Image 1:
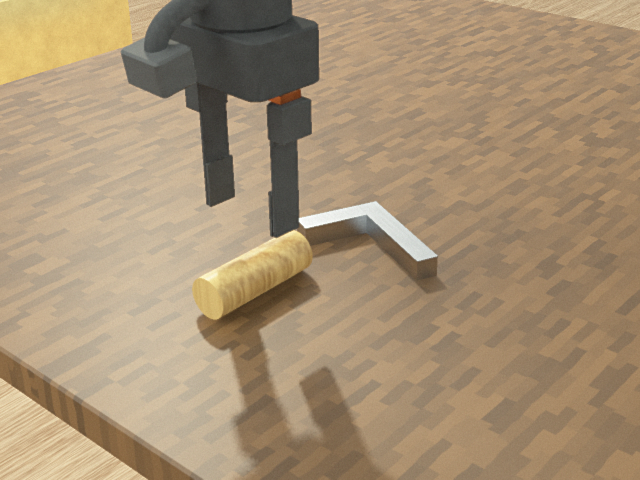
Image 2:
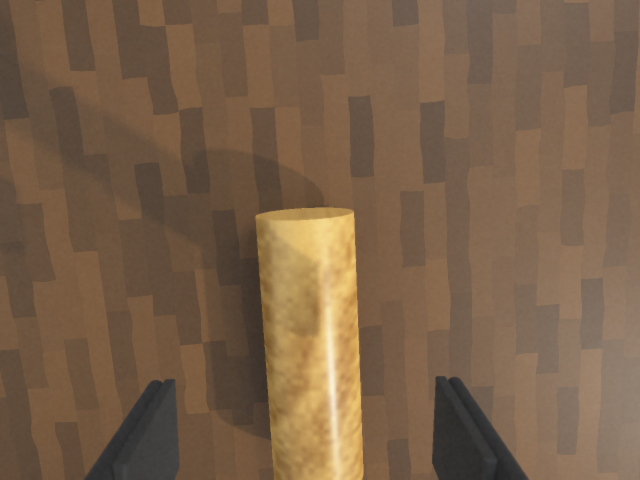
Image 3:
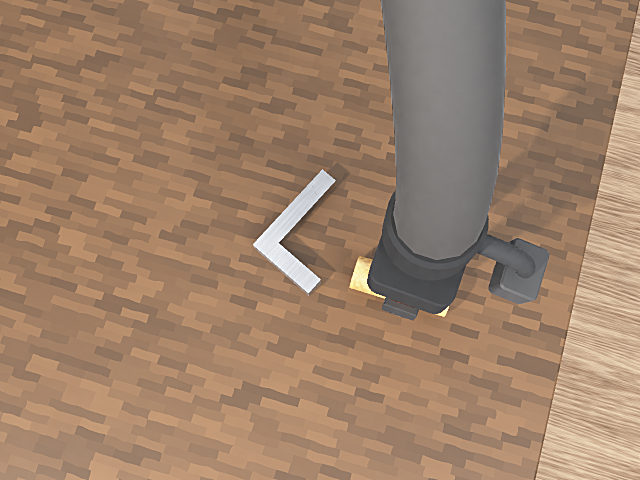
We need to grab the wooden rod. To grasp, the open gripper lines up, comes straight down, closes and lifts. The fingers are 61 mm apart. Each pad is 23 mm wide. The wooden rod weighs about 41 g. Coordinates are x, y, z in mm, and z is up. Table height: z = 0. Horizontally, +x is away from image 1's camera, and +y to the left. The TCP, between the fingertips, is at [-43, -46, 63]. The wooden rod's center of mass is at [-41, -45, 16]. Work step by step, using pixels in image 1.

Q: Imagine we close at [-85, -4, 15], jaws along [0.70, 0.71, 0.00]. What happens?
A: Open fingertips: [162, 291] and [218, 325]
Their height above the table: 15 mm
Way in: clear.
Between the pads: nothing. They close 3 mm to the side of it.
Answer: The fingers miss it, and close on air.
